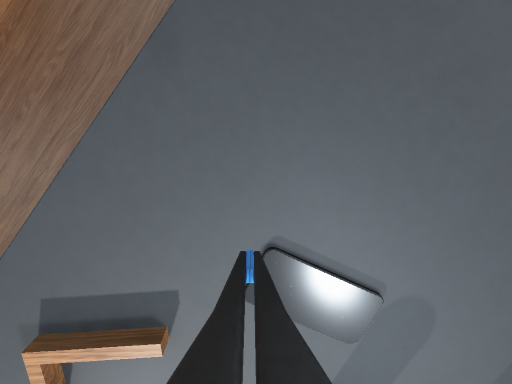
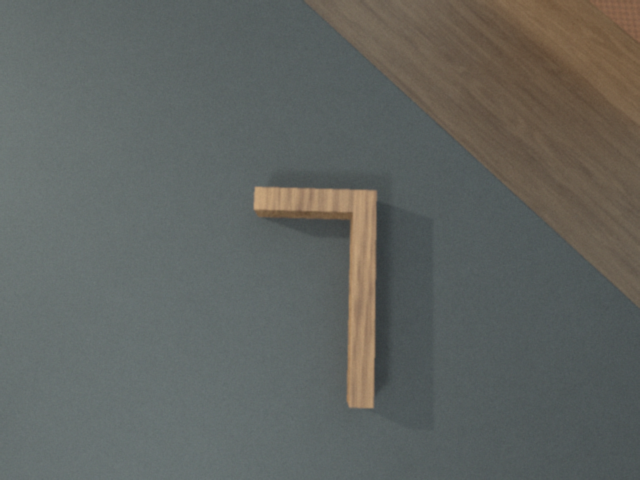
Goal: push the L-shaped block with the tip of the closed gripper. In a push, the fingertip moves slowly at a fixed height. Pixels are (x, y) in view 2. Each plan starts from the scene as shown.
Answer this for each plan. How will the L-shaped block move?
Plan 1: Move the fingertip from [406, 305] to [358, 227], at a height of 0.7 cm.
It slides, and turns counterclockwise by about 5° (seen from above).
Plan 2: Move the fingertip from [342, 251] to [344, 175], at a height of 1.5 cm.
It slides along with almost no turn.
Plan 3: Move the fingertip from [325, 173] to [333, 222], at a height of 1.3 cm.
It slides along with almost no turn.
